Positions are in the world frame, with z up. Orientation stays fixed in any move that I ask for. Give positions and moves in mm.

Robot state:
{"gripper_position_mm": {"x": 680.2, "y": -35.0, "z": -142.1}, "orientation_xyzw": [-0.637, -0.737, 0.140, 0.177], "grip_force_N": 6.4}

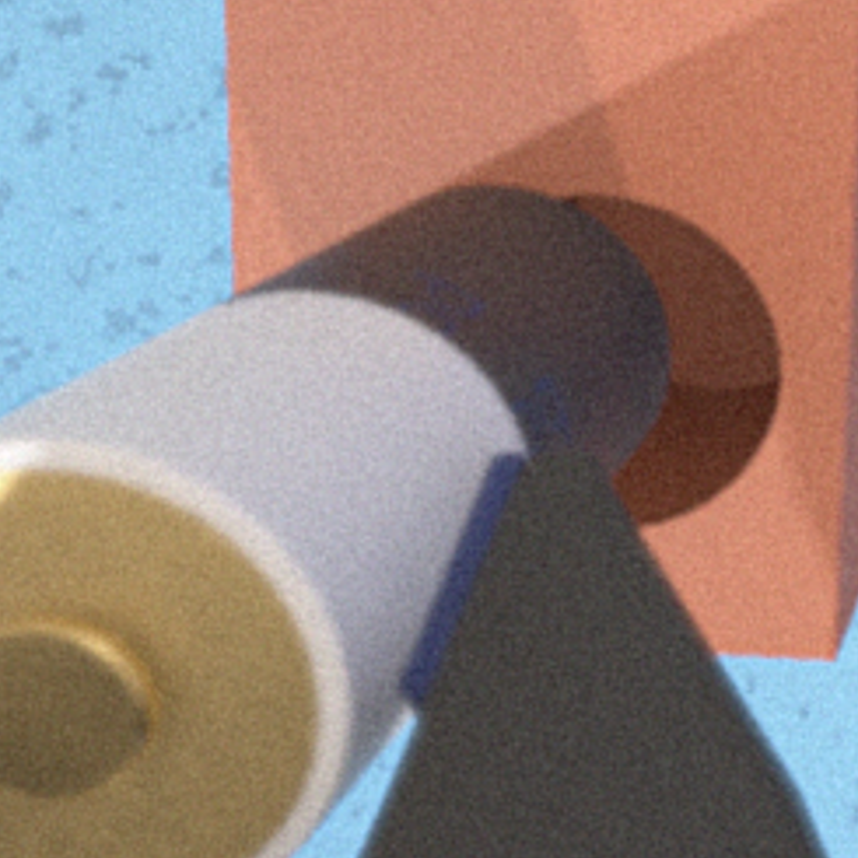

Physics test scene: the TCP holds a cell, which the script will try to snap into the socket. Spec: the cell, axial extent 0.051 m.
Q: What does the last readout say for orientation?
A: [-0.637, -0.737, 0.140, 0.177]
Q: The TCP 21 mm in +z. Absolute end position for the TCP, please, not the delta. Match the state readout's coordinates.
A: {"x": 680.2, "y": -35.0, "z": -121.1}
